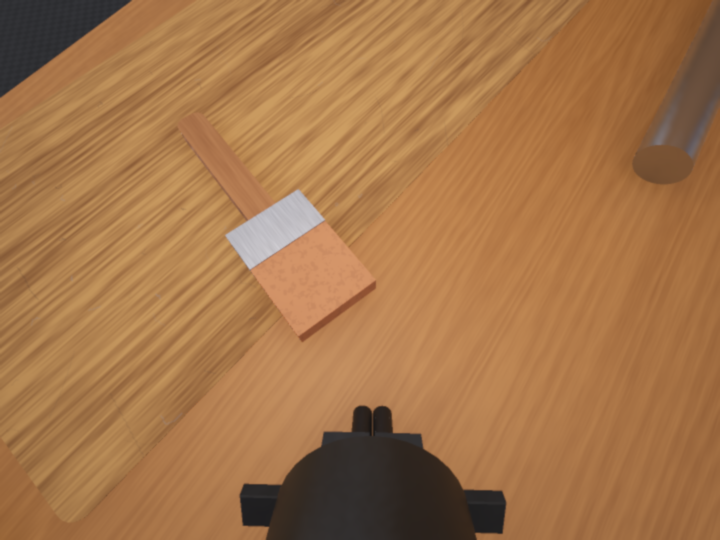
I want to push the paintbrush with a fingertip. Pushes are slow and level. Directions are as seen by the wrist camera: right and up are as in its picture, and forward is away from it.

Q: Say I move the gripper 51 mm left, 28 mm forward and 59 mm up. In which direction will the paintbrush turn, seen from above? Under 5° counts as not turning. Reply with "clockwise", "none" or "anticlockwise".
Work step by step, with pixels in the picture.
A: The push goes from (372, 419) to (274, 289).
In the picture, it goes mostly up.
The center of mass is at (270, 224).
The push's line passes left of the center of mass.
Pushing up, left of the center of mass, turns it clockwise.
Answer: clockwise

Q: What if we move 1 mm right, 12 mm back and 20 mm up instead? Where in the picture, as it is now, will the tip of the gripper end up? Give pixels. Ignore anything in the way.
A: (375, 383)

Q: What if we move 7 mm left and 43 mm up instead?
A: (356, 325)
